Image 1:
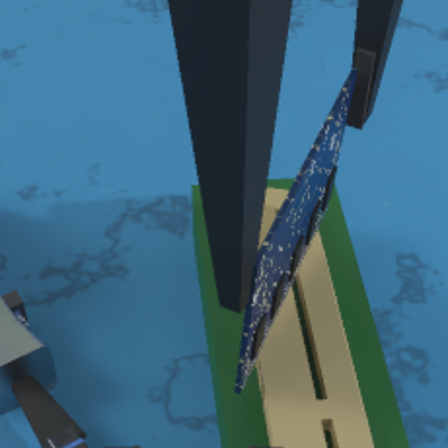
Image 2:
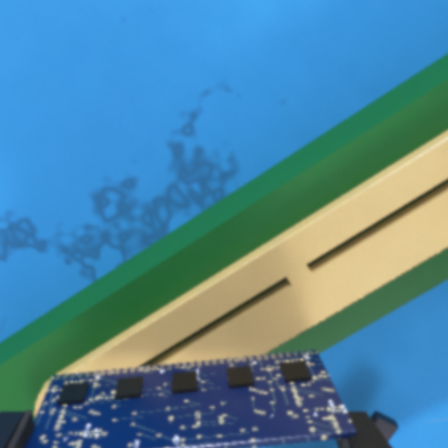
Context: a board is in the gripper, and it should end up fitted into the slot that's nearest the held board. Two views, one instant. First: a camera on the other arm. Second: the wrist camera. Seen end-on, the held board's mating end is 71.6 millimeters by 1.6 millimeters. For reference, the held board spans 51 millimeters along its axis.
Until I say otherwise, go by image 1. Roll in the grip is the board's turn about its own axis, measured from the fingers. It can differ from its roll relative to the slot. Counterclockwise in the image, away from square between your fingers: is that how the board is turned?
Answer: Yes
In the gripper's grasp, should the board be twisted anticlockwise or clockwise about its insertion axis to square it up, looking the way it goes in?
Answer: Clockwise
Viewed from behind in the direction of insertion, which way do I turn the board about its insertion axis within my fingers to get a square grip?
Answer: Clockwise
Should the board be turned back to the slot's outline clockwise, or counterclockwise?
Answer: counterclockwise
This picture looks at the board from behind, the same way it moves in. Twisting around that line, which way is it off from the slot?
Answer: Clockwise.
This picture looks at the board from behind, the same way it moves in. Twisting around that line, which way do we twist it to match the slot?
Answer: Counterclockwise.
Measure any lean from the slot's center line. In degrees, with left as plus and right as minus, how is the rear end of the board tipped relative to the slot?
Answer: -4°
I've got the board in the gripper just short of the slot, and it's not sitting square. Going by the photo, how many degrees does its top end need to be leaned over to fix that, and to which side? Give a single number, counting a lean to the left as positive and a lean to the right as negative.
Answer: 4°
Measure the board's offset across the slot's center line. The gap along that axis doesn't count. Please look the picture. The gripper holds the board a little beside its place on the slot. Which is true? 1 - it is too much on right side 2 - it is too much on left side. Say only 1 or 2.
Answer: 2
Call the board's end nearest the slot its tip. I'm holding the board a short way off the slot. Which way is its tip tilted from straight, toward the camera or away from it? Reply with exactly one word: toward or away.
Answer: away
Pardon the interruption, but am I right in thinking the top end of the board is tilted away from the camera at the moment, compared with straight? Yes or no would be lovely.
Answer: No
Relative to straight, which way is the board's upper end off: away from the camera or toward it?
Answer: Its upper end is off toward the camera.
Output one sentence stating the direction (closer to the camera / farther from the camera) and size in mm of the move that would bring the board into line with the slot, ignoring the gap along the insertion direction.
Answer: Move it 1.7 mm farther from the camera.
